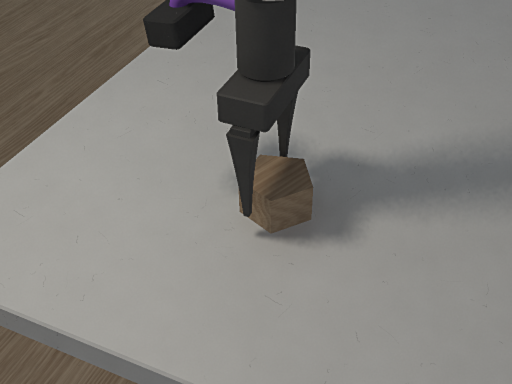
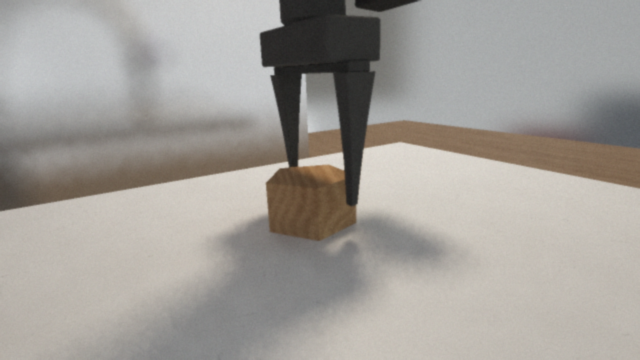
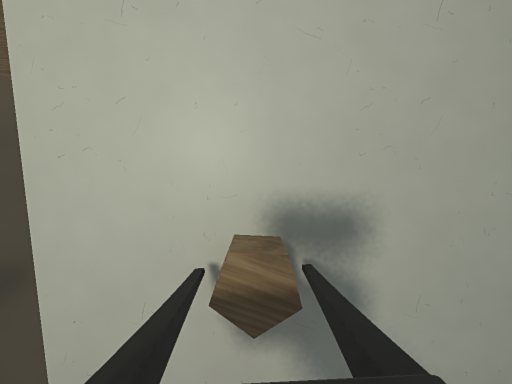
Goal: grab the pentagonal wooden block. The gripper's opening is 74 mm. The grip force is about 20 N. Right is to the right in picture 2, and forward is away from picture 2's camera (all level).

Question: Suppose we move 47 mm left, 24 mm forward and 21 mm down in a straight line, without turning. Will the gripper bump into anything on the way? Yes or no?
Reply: Yes
